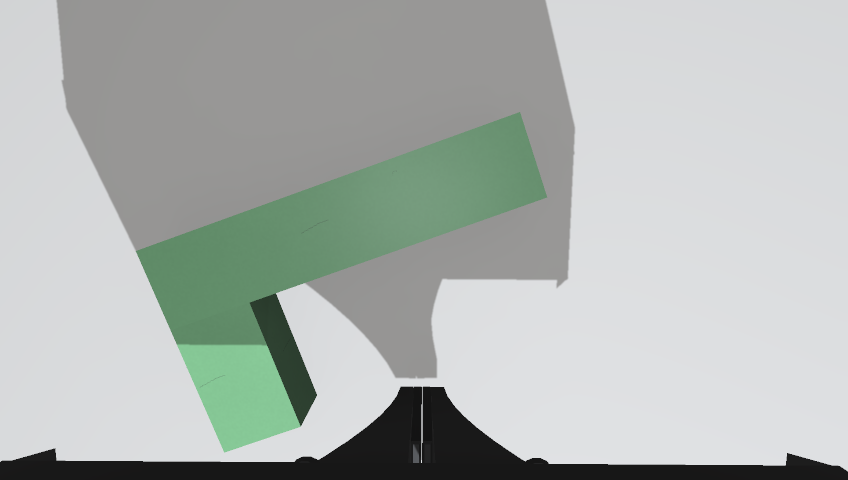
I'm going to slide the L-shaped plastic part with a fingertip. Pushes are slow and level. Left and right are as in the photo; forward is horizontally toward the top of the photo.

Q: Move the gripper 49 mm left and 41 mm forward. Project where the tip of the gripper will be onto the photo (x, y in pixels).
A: [239, 251]

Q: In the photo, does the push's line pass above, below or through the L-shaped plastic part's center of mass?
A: Below it

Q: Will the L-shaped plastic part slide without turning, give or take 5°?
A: No

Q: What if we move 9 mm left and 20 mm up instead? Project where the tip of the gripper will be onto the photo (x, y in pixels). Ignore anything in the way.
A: [381, 437]
